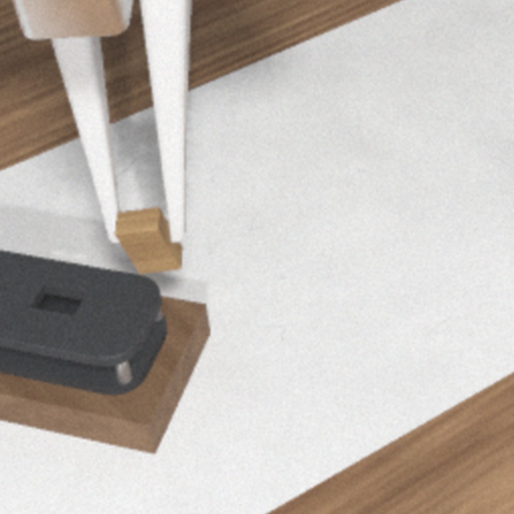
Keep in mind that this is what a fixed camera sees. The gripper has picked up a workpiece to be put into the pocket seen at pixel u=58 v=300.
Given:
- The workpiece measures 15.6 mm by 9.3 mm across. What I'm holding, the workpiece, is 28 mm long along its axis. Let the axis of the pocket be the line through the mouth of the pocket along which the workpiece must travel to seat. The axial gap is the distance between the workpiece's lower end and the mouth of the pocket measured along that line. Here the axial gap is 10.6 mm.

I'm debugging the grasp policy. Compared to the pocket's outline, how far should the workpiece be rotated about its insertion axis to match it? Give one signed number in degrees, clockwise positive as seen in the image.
14°
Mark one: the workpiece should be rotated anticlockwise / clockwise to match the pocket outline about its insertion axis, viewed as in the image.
clockwise
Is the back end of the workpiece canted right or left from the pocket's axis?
Left
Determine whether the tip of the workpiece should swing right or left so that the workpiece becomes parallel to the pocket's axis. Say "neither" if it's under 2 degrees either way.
Left
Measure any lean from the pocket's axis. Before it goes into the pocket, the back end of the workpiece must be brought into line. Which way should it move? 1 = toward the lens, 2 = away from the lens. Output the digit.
2
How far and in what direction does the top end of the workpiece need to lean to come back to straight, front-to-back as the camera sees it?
11° away from the camera
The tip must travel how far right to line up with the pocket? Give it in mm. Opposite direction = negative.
-39.3
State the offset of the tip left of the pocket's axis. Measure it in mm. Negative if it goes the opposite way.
-39.3
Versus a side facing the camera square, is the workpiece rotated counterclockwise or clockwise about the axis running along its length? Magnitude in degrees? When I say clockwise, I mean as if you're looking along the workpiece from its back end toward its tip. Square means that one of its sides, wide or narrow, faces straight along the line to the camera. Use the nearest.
Clockwise, 30 degrees
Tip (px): (161, 261)
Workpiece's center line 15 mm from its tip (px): (148, 239)
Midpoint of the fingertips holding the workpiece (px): (147, 239)
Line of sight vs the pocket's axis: 45 degrees
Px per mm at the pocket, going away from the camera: 1.9
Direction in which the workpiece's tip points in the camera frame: [0.24, 0.58, 0.78]
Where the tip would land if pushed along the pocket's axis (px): (165, 281)
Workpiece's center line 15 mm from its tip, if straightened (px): (156, 231)
